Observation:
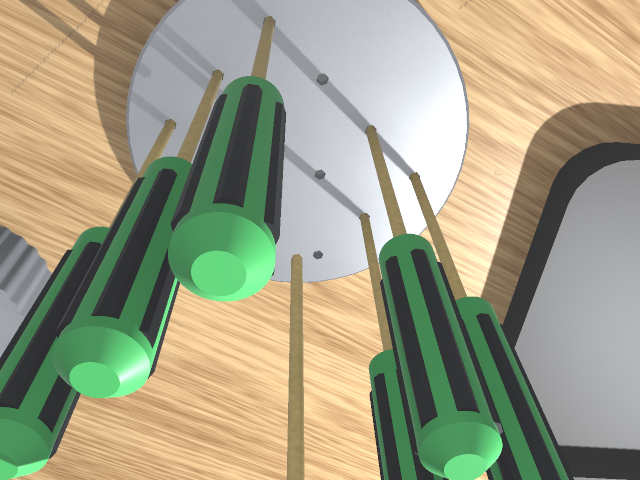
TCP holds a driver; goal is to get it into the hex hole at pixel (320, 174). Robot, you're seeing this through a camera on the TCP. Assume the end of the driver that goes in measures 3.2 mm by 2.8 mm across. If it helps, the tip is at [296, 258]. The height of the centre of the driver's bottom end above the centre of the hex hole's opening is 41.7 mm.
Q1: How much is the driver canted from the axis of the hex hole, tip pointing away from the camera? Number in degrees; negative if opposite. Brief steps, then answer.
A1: Tip at [296, 258]
50 mm back along its center line: [296, 386]
If it were straight, that would be at [296, 386]
The difference has a component of 0.0 px away from the camera
At about 3.43 px/mm, that's 0.0 / 3.43 = 0.0 mm
Its rear end leans asin(0.0 / 50) = 0° that way
So: 0

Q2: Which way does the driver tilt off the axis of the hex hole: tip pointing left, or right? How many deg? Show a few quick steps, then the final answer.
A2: Tip at [296, 258]
50 mm back along its center line: [296, 386]
If it were straight, that would be at [296, 386]
The difference has a component of 0.0 px right
At about 4.73 px/mm, that's 0.0 / 4.73 = 0.0 mm
Its rear end leans asin(0.0 / 50) = 0° that way
So: 0 degrees

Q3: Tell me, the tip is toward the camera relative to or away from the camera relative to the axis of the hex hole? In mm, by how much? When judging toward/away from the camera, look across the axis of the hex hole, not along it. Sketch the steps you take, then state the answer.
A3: Tip at [296, 258], hex hole at [320, 174]
Gap along the axis ≈ 41.7 mm
Pushed straight in, it lands at [297, 191]
Its miss has a component of 16.4 px away from the camera
Scale that way ≈ 2.68 px/mm
Offset = 16.4 / 2.68 = 6.1 mm
So: away, 6.1 mm

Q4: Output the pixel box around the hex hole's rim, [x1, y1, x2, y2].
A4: [314, 169, 325, 179]

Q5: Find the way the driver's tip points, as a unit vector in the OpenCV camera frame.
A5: [-0.03, -0.53, 0.84]

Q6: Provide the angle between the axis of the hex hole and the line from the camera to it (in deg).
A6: 25 degrees

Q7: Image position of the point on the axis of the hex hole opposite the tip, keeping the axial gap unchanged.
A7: [324, 238]
